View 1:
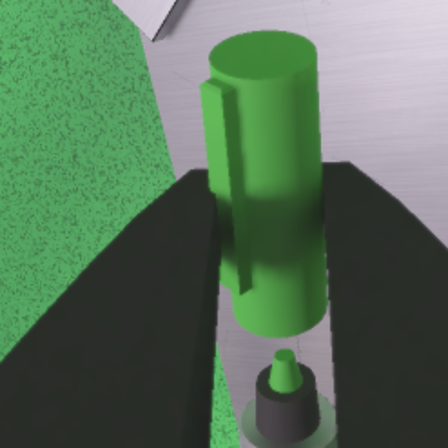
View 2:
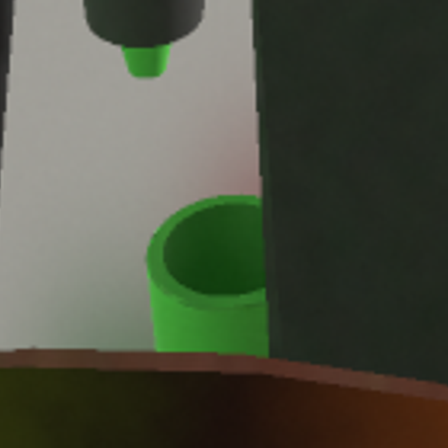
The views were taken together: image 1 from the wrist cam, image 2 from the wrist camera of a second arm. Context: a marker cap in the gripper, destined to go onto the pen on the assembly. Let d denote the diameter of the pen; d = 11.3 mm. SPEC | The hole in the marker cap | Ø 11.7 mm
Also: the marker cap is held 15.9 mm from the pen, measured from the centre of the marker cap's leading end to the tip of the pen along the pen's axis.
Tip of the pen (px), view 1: (284, 354)
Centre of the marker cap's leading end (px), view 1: (280, 306)
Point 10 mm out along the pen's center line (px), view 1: (281, 305)
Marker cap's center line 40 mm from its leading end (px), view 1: (264, 78)
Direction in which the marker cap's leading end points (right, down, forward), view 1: [0.04, 0.89, 0.45]
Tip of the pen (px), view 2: (147, 66)
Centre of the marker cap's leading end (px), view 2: (229, 248)
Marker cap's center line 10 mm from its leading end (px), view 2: (238, 341)
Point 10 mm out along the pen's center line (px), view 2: (151, 162)
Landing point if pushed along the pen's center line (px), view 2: (225, 95)
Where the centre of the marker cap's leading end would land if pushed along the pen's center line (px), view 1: (285, 387)
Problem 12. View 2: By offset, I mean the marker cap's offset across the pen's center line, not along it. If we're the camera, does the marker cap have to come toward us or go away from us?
away from us
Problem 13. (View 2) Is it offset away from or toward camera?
Toward
